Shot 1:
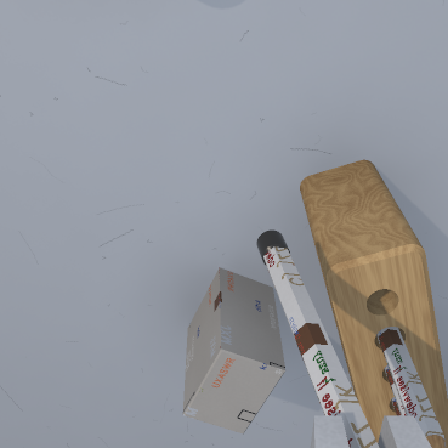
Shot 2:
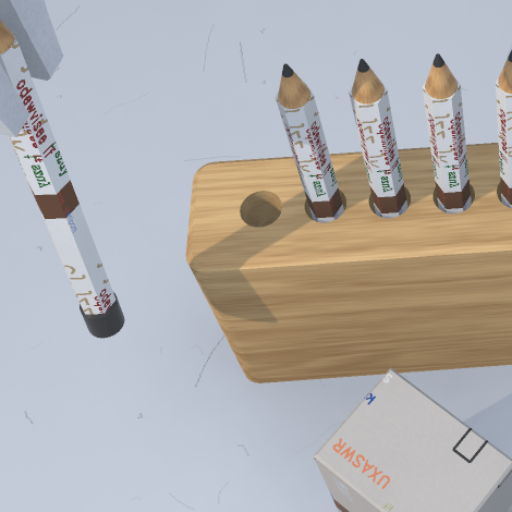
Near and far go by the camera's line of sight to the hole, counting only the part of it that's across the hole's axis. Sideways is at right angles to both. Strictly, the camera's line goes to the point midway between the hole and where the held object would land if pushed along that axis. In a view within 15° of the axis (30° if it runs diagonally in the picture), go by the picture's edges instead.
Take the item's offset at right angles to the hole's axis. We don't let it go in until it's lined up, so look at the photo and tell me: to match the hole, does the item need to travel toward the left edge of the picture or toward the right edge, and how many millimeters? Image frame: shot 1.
Toward the right edge, 25.6 mm
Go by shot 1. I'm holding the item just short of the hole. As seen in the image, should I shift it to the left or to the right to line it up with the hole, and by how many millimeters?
To the right, 25.6 mm
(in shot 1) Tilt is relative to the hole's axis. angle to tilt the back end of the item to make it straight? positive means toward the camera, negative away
+4°
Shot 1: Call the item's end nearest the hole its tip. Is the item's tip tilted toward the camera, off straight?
Yes.
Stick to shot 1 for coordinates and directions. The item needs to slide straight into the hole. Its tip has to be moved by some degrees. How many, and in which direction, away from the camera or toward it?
4 degrees, away from the camera.
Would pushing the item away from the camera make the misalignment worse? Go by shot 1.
No
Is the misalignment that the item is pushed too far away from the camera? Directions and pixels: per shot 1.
No
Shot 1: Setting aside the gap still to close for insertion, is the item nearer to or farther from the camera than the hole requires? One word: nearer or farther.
nearer
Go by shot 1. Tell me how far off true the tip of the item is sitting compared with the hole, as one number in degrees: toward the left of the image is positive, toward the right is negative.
7°
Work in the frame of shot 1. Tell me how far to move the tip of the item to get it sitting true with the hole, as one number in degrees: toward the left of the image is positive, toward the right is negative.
-7°
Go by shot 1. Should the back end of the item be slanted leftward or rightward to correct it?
It should be slanted leftward.
